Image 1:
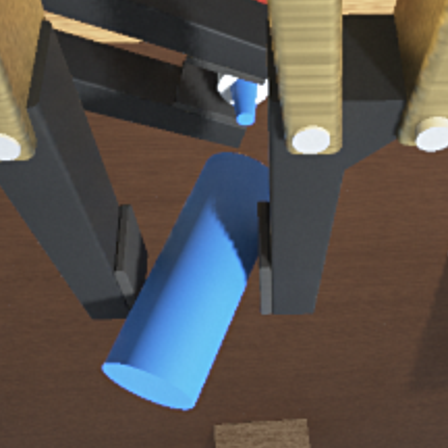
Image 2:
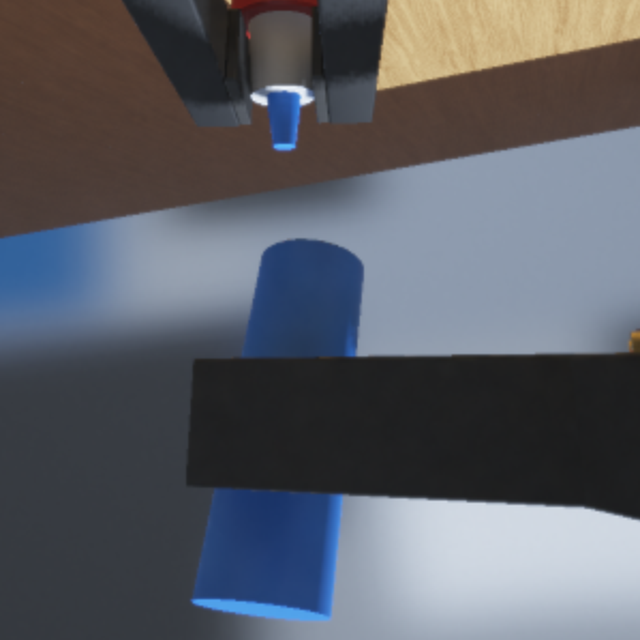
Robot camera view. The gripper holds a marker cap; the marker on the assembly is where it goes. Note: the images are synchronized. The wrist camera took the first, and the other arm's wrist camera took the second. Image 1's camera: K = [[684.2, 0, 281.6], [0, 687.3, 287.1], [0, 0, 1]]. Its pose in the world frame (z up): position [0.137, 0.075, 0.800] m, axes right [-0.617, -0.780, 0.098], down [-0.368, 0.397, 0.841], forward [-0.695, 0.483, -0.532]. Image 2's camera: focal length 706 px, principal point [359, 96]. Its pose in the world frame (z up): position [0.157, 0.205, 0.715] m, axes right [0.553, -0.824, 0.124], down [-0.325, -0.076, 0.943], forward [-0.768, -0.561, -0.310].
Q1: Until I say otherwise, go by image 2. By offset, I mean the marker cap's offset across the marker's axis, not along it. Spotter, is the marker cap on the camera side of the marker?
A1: Yes

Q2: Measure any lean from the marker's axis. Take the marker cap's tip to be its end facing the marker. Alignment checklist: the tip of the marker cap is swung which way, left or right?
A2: right

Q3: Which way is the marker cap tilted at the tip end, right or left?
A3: Right

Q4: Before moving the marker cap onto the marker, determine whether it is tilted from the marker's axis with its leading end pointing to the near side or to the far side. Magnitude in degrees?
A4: far side, 21°

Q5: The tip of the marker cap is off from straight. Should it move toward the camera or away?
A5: toward
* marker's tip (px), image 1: [245, 119]
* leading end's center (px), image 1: [244, 180]
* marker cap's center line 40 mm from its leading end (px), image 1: [167, 346]
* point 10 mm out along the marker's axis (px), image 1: [247, 153]
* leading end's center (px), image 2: [313, 264]
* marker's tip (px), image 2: [284, 146]
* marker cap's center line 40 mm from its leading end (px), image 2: [272, 534]
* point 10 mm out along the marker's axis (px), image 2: [284, 200]
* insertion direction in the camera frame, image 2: [-0.05, -0.95, 0.32]
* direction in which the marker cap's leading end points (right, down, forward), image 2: [0.09, -0.75, 0.65]
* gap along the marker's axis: 22 mm
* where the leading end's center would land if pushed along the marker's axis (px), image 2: [310, 142]
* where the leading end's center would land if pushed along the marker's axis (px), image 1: [241, 102]

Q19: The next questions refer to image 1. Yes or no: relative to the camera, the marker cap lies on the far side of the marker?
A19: No

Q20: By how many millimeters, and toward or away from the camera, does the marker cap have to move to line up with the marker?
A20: 5 mm away from the camera.
